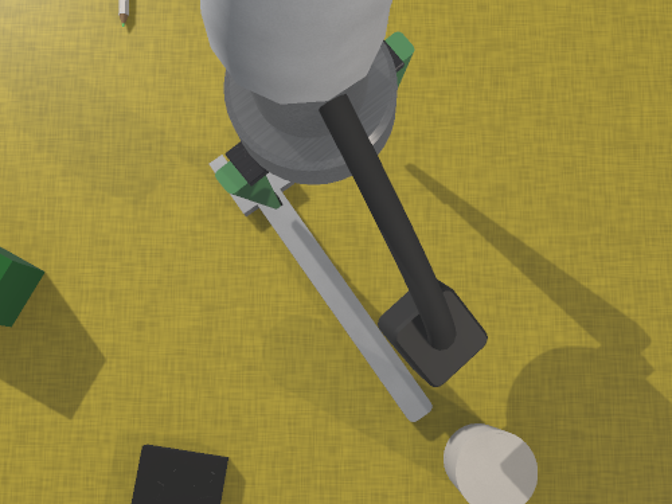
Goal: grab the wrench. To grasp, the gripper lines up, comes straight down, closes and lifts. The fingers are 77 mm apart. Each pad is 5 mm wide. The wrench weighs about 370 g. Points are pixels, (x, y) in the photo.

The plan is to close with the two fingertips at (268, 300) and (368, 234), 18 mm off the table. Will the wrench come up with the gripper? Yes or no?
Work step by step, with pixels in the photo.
Way in: clear.
Between the pads: nothing. They close 8 mm short of it.
Answer: No
